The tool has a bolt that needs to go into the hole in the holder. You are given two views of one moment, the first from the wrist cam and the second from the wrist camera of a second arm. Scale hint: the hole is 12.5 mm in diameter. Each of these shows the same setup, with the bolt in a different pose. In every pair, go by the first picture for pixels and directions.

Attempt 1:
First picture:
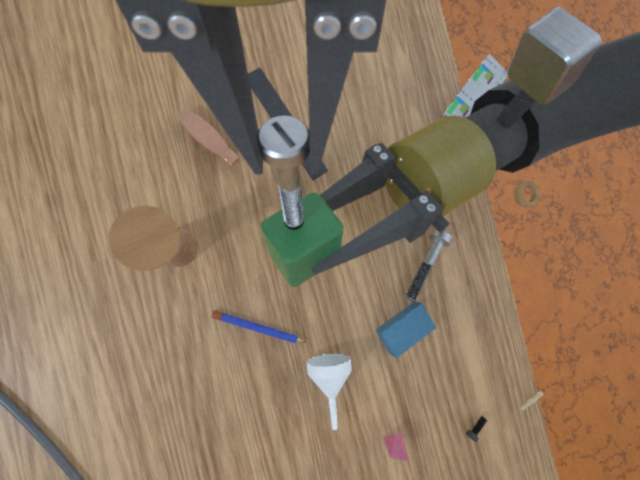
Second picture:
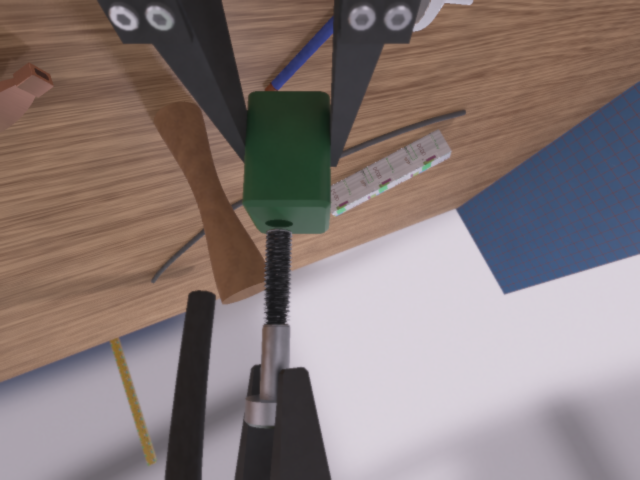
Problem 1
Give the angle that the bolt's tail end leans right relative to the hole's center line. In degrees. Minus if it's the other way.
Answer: 0
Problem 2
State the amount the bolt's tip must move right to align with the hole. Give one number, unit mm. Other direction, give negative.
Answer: 0.0
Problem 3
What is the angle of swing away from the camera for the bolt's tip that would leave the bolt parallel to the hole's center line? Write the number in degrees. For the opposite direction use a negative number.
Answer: 0
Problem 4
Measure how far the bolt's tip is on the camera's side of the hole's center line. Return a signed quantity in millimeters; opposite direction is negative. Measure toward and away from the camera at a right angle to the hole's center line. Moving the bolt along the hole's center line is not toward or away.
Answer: 0.2
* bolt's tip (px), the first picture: [293, 218]

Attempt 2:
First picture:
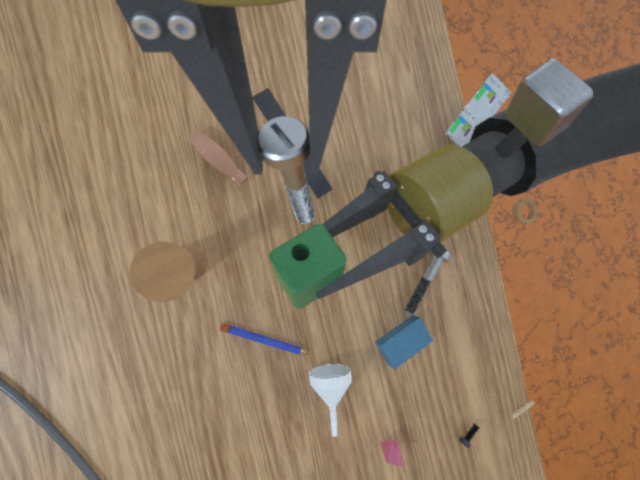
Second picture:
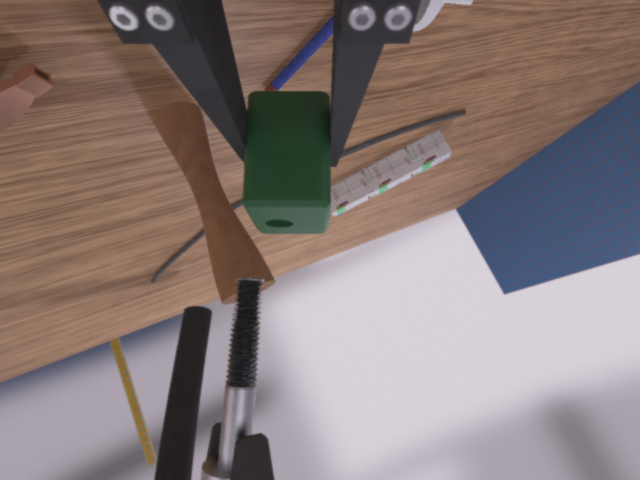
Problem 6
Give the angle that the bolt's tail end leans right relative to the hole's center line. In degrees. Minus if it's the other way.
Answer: -6
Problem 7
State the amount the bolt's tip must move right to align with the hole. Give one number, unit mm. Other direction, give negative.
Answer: -5.1
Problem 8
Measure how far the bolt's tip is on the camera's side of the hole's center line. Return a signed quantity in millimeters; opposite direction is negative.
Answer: -13.8
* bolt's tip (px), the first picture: [305, 215]

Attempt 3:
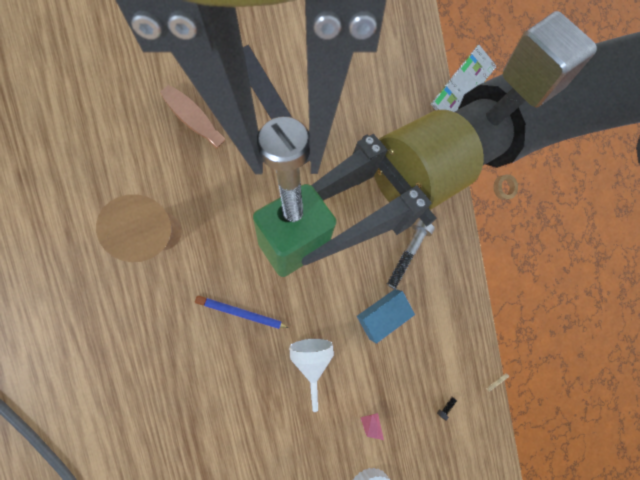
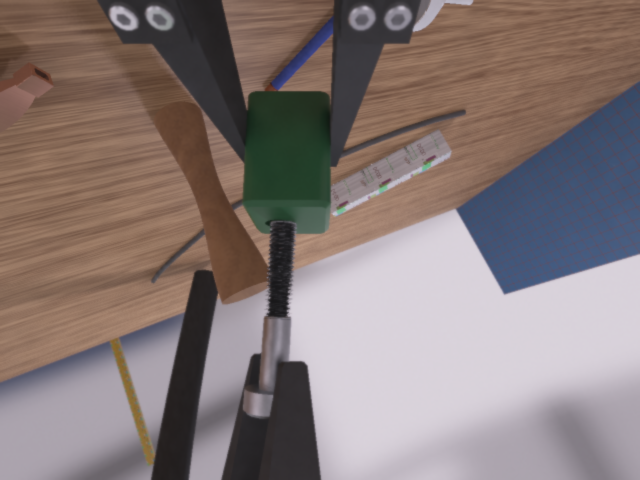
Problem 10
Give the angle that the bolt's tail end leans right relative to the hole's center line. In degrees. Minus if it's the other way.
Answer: -4
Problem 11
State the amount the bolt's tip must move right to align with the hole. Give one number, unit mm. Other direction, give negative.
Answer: -4.0
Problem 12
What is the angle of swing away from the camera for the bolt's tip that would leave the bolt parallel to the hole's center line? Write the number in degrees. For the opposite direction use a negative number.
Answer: 0
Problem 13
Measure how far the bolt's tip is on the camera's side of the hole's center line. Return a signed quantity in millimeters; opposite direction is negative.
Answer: 0.1
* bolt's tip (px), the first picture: [293, 213]

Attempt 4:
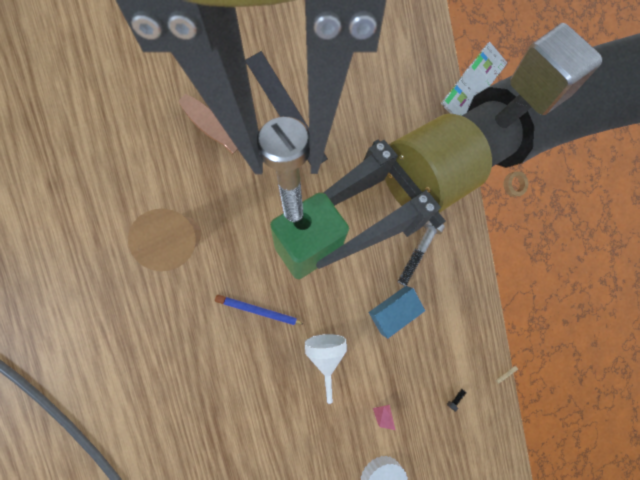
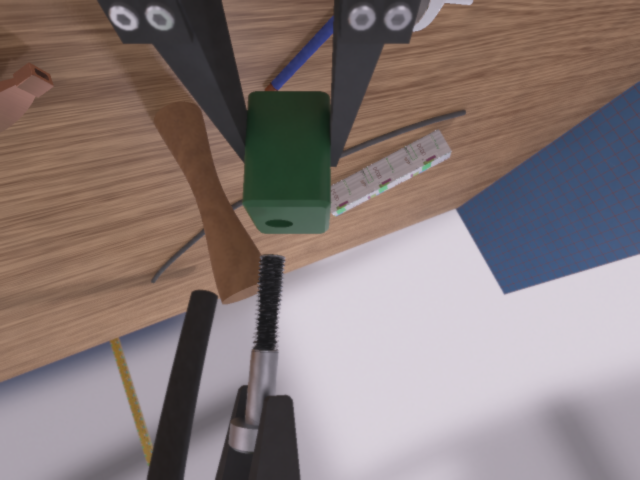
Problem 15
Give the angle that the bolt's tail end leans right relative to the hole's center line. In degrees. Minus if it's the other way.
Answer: -3
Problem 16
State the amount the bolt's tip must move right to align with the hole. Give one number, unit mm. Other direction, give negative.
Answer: 5.5
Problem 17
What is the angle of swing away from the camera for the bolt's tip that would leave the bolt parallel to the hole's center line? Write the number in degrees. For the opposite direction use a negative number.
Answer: 2
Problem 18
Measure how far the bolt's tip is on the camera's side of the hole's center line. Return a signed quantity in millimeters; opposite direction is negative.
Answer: 0.2
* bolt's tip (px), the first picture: [293, 213]

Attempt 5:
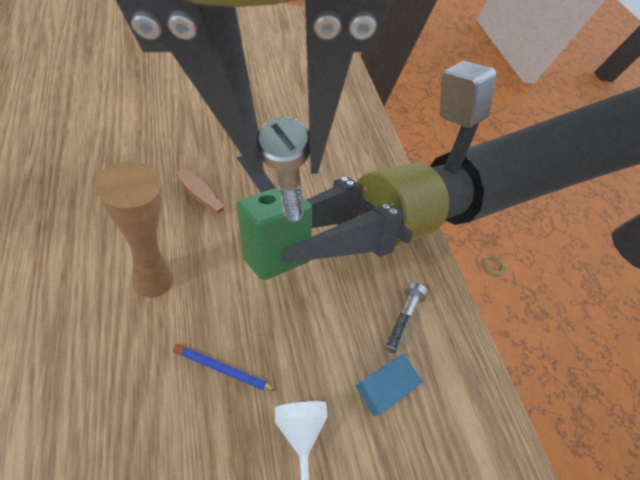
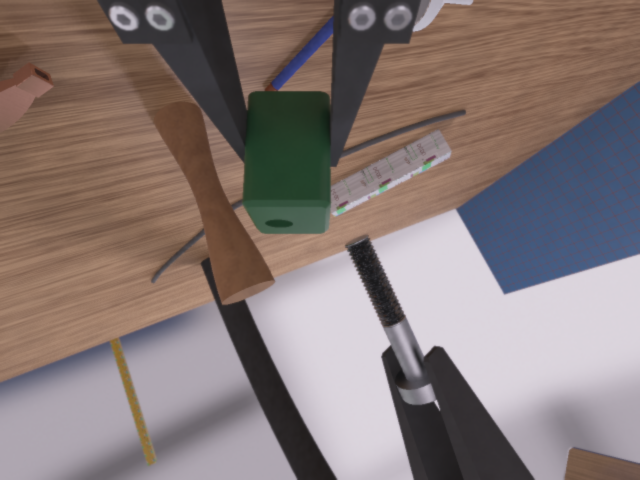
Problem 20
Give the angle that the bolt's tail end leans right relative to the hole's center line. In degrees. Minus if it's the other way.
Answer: -4
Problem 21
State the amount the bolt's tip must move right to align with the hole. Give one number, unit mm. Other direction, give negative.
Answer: -16.8
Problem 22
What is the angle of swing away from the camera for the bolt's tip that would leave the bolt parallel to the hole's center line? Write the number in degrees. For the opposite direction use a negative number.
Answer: -32
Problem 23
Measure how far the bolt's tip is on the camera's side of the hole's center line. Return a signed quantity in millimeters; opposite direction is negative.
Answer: 29.6
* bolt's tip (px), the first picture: [293, 213]
